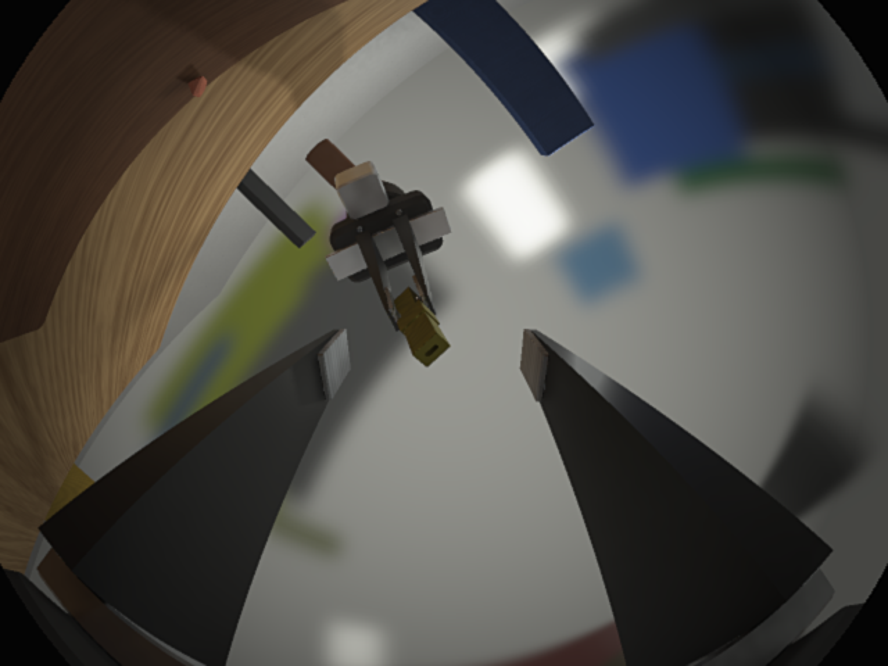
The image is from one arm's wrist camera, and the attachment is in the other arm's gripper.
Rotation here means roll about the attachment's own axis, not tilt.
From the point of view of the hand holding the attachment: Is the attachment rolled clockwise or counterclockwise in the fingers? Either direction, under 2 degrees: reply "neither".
Clockwise

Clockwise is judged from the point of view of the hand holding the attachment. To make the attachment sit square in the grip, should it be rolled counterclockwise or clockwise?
Counterclockwise

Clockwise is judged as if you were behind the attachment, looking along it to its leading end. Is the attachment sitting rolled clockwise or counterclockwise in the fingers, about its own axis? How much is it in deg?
Clockwise, 21 degrees
